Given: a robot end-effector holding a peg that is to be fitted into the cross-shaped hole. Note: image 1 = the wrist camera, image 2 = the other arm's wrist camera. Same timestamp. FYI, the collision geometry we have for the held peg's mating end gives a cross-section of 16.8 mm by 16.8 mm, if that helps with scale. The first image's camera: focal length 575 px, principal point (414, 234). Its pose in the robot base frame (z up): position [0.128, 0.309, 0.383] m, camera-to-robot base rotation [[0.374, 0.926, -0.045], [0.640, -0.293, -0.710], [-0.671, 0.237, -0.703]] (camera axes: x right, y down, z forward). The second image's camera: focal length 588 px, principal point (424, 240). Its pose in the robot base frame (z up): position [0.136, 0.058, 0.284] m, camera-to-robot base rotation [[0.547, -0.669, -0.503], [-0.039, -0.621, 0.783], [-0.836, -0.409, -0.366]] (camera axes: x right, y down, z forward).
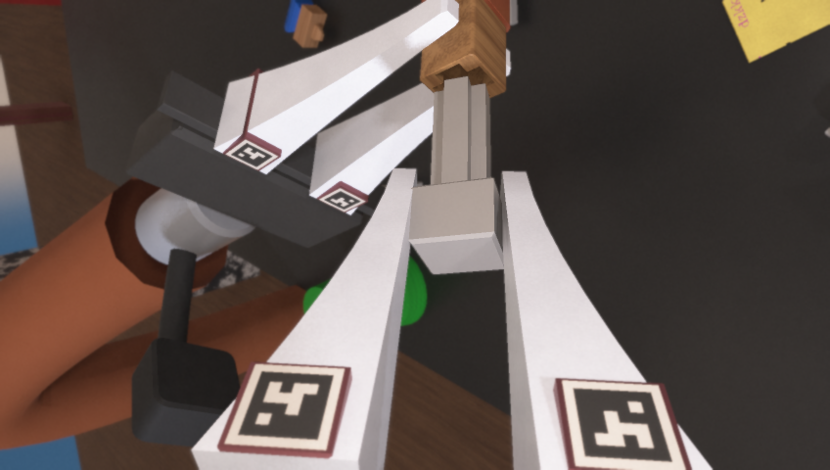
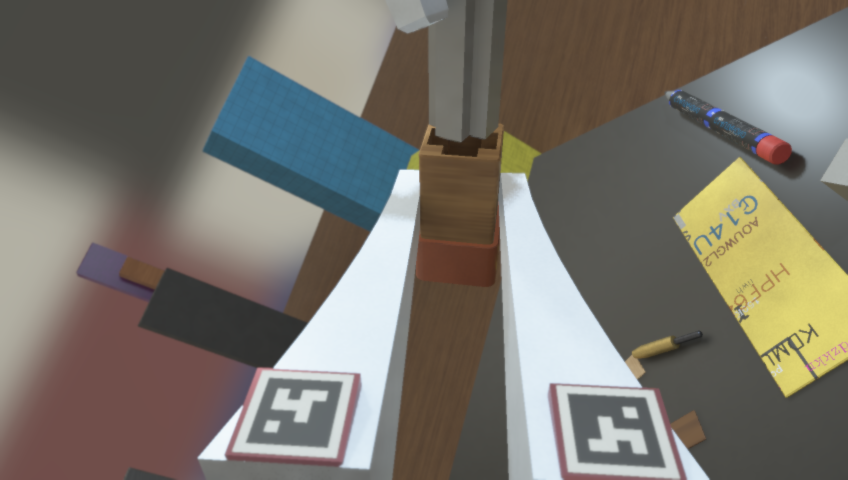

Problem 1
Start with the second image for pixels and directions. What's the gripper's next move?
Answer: Twist the peg 21.3° counterclockwise, as seen from its rear end. Then push it straight in.
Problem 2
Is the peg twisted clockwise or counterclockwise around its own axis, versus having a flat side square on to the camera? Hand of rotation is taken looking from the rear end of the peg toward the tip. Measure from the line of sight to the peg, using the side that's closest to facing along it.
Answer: Clockwise
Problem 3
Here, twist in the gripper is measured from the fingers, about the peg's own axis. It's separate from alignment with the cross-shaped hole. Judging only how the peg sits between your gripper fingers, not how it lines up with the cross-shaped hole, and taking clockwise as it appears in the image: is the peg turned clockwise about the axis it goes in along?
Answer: No
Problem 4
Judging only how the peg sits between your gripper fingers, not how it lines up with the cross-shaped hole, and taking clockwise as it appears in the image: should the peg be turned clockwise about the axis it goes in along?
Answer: Yes
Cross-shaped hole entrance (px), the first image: (463, 85)
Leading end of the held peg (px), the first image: (462, 93)
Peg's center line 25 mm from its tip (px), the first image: (461, 157)
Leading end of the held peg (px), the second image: (463, 128)
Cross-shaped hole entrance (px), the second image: (463, 138)
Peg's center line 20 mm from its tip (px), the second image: (465, 54)
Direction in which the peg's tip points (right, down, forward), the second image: [0.01, 0.80, 0.60]
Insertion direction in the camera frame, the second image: [0.01, 0.78, 0.62]
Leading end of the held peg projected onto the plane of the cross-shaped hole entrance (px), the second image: (462, 139)
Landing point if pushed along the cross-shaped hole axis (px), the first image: (462, 86)
